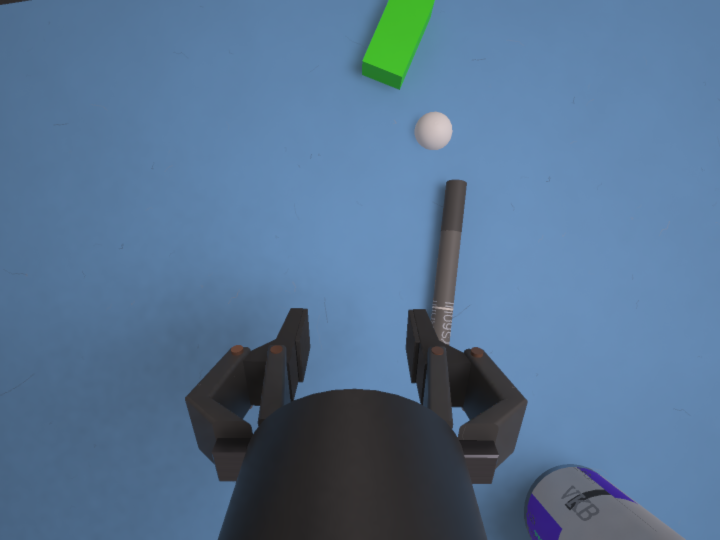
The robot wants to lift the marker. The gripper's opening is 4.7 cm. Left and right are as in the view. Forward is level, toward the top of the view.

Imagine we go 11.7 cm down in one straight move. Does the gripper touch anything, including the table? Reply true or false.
true
